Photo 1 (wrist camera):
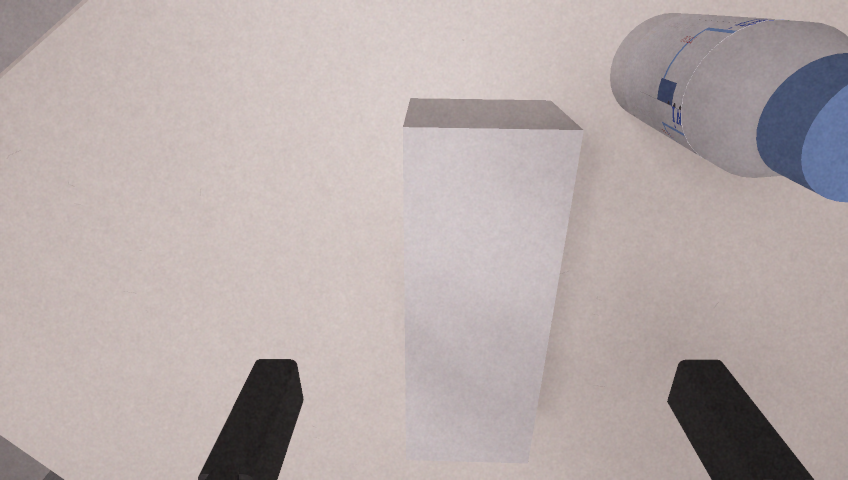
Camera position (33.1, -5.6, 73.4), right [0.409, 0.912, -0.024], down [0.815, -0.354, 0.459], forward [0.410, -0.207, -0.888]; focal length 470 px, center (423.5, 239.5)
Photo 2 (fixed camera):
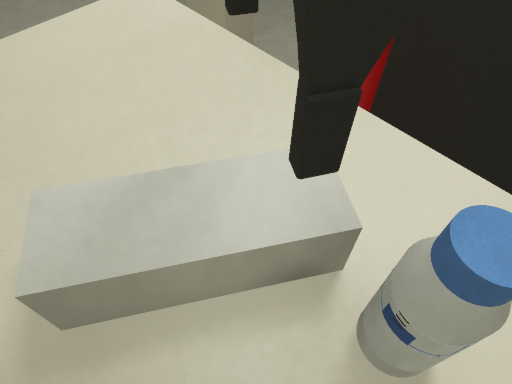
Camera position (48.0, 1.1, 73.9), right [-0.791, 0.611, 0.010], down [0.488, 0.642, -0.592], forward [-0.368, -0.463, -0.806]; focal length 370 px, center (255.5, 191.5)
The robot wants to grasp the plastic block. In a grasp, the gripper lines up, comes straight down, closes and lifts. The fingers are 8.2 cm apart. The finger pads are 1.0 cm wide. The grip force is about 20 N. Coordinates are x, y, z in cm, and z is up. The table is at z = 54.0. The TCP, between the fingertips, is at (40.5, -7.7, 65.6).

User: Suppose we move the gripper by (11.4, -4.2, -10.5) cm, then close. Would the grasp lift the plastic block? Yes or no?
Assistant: No

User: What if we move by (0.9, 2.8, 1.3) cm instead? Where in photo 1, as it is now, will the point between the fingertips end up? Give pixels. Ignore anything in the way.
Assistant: (646, 421)
